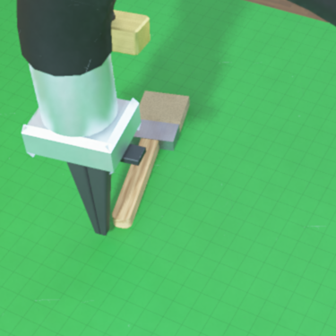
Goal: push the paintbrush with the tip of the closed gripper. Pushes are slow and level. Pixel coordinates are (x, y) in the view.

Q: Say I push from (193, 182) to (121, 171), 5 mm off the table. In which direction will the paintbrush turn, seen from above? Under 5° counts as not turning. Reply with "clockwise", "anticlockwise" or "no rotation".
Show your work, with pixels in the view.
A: In the view, it goes mostly left.
The center of mass is at (150, 142).
The push's line passes below the center of mass.
Pushing left, below the center of mass, turns it clockwise.
Answer: clockwise
